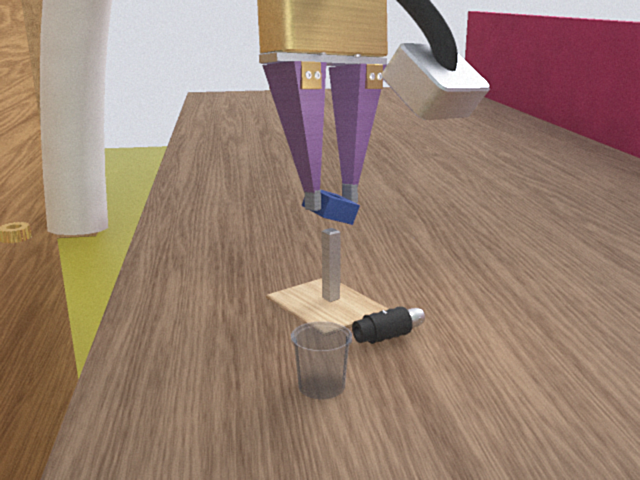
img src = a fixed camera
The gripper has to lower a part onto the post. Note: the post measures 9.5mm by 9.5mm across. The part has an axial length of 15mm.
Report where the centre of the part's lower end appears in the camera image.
x=326, y=215
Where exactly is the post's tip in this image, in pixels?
x=331, y=230
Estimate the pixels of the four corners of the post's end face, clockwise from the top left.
x=324, y=229, x=332, y=227, x=338, y=230, x=330, y=232
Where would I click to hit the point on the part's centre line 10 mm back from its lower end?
x=331, y=202
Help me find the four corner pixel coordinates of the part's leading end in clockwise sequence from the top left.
x=300, y=205, x=330, y=213, x=353, y=225, x=322, y=217
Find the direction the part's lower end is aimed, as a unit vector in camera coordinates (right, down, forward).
[-0.34, 0.93, 0.15]
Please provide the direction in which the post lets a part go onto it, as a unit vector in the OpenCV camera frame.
[0.01, 0.94, 0.34]
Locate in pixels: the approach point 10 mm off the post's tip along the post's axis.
x=331, y=216
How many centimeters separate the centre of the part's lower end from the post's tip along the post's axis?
0.98 cm
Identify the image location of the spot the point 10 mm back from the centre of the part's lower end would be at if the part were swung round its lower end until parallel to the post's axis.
x=326, y=201
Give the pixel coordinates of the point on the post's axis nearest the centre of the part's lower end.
x=331, y=216
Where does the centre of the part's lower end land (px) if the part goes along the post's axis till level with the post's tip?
x=326, y=228
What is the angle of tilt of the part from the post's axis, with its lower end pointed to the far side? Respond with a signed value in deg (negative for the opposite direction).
-11
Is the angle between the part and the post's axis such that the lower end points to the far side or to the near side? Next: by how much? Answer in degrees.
Near side, 11 degrees
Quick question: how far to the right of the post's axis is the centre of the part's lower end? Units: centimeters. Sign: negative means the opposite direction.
-0.29
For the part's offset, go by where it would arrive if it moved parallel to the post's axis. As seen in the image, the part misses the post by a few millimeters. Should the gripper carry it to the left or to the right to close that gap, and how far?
To the right, 2.9 mm
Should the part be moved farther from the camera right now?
No
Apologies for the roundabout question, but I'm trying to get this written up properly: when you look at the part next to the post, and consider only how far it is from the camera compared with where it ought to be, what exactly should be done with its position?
Move it closer to the camera
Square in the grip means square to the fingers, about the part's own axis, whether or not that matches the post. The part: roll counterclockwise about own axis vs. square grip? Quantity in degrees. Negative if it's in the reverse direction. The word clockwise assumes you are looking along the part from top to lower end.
-11
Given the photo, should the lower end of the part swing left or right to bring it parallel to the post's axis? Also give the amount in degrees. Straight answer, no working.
Right, 20 degrees
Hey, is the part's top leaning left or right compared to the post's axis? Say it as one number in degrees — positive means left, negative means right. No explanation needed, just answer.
-20
